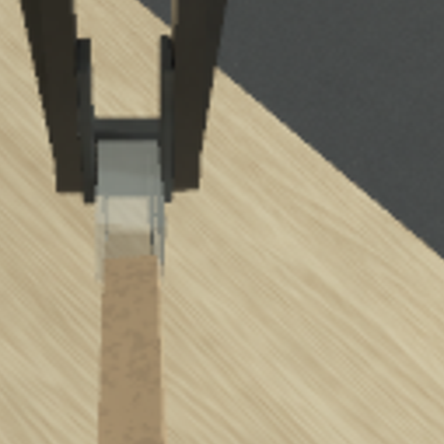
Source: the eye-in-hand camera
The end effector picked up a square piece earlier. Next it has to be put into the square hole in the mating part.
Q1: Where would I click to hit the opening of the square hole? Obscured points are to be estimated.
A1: (130, 253)
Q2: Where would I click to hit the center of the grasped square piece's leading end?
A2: (132, 276)
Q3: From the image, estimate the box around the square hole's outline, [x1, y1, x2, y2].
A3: [104, 232, 156, 274]
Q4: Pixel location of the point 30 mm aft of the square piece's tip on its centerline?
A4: (133, 420)
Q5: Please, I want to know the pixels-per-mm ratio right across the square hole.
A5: 5.7
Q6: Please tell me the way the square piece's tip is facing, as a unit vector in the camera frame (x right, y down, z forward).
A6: [0.00, -0.53, 0.85]
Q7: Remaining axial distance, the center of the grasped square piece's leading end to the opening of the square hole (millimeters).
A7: 20.1 mm
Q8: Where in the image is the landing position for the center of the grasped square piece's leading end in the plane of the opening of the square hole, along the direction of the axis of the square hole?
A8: (129, 208)
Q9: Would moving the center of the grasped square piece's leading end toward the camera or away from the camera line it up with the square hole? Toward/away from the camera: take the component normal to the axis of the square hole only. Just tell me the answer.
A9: Away
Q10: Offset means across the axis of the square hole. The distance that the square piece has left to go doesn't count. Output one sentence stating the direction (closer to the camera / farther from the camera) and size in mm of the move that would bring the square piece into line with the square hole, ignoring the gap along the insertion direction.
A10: Move it 9.4 mm farther from the camera.
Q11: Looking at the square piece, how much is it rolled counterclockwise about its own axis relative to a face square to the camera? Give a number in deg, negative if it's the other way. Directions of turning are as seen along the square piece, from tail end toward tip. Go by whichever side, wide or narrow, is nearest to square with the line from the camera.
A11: 5.8
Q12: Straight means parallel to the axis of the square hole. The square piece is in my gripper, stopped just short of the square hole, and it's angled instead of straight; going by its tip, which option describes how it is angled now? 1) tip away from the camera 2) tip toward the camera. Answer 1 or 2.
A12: 2
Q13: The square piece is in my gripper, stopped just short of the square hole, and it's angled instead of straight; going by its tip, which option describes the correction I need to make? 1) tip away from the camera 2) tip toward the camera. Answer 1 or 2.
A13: 1
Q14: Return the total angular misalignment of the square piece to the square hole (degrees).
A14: 3.6 deg
